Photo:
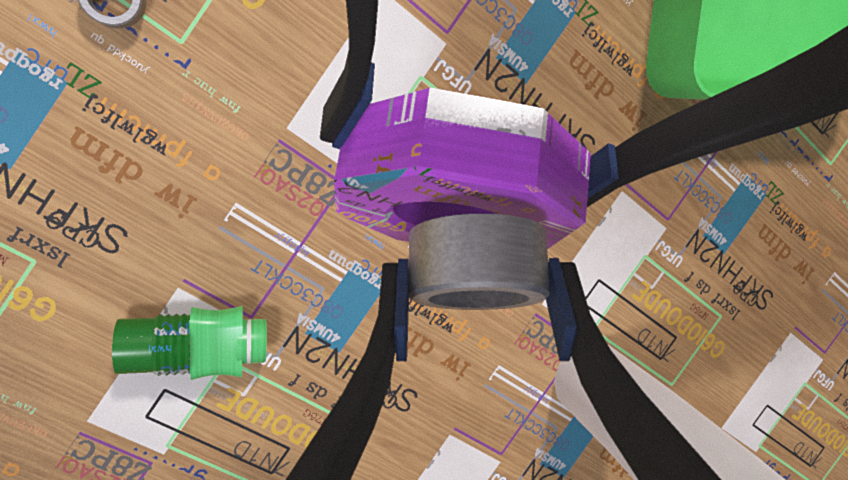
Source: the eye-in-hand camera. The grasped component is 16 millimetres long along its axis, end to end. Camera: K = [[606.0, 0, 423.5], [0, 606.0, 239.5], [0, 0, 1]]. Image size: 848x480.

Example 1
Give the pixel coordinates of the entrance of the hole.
x=451, y=224
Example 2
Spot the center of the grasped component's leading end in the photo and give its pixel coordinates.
x=477, y=234
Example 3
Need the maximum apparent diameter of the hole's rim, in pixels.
120
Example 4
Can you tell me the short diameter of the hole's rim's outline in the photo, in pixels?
34
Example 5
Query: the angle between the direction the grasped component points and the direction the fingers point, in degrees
36
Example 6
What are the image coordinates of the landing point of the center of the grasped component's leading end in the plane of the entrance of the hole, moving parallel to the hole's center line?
x=480, y=204
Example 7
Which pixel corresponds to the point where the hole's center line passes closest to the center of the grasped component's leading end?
x=447, y=251
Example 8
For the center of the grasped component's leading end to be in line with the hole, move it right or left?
Left
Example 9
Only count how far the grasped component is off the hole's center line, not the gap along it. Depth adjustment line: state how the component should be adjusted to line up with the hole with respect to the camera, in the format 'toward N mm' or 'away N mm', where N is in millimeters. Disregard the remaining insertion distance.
away 20.2 mm
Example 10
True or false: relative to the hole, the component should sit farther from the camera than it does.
True
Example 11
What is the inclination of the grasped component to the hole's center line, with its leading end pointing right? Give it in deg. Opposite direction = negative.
-7
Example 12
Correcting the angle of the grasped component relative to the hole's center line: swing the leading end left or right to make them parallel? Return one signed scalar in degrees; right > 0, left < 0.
7
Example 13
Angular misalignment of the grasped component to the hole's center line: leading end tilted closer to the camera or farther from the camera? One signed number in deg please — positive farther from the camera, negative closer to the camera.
1
